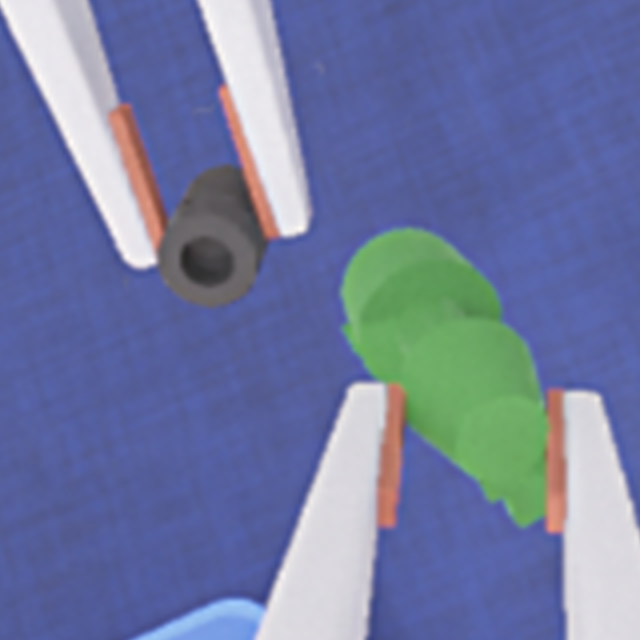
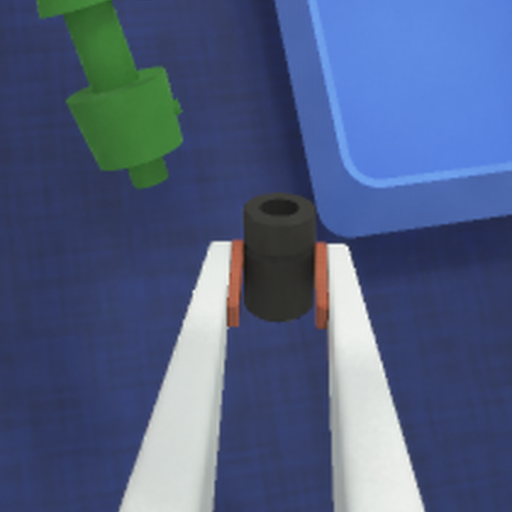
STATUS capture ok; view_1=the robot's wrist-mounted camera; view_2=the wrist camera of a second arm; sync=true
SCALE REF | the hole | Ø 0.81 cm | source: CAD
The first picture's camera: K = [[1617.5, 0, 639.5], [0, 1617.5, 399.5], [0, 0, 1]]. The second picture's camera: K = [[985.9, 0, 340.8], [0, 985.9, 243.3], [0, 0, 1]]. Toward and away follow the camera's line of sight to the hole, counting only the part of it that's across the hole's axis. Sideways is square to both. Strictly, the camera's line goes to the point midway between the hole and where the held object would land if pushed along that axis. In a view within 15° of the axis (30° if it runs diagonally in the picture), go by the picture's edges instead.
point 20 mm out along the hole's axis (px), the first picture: (182, 317)
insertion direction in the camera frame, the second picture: [-0.04, 0.88, 0.47]
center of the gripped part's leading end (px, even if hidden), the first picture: (392, 269)
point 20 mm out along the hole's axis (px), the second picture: (280, 115)
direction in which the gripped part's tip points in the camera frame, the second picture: [0.27, 0.89, 0.37]
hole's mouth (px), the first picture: (207, 262)
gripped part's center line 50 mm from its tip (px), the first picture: (495, 427)

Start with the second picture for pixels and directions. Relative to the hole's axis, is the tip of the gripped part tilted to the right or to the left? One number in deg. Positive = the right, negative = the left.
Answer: 16.9

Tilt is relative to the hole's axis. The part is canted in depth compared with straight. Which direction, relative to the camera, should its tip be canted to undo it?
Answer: Away from the camera

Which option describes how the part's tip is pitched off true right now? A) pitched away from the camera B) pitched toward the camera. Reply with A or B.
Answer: B
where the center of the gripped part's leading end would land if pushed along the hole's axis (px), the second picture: (152, 192)
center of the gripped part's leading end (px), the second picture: (151, 181)
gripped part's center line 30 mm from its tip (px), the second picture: (99, 41)
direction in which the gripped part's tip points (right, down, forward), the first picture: [-0.38, -0.45, 0.81]

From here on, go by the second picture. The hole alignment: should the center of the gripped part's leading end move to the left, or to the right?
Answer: right

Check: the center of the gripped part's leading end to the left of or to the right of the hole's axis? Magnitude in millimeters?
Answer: left, 26.0 mm

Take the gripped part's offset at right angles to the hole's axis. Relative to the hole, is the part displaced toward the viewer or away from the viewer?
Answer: Away from the viewer

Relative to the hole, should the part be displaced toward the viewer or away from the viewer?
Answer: Toward the viewer
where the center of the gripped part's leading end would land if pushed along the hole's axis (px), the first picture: (393, 262)
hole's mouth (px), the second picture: (279, 207)

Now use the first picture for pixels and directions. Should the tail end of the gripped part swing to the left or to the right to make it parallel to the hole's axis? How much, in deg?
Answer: left, 17.8 degrees

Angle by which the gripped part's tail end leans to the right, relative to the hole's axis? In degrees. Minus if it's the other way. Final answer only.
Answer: 17.8
